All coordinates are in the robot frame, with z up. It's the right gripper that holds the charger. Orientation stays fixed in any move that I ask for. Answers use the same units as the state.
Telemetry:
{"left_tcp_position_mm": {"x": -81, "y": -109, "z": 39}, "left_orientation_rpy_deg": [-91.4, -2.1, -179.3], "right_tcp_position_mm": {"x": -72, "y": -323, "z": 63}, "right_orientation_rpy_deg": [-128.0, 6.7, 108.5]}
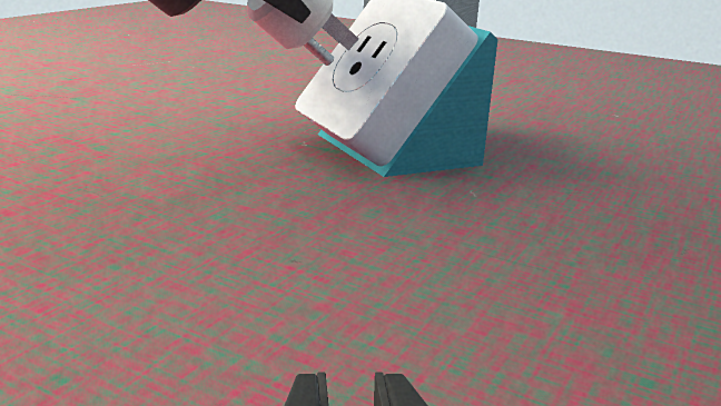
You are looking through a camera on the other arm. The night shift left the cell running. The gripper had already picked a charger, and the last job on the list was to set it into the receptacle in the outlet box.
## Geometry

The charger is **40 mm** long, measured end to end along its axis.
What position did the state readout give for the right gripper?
{"x": -72, "y": -323, "z": 63}
